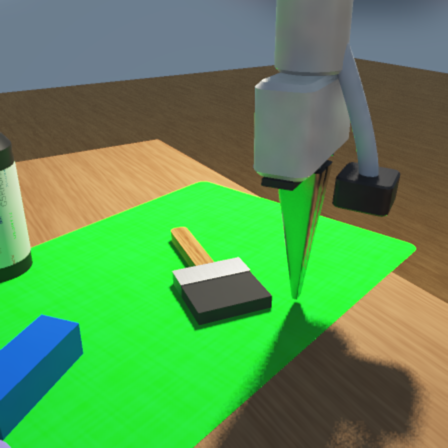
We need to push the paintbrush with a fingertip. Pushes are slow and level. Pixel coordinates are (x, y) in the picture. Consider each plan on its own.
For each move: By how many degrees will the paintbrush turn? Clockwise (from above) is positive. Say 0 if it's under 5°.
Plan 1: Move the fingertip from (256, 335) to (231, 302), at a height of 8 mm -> 0
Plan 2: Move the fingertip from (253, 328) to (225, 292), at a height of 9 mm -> 0
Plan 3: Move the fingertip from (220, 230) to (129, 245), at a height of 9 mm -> -34
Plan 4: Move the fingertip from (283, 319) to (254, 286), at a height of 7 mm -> -11
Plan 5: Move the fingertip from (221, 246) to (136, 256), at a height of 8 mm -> -39
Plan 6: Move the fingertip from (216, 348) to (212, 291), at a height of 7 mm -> 0
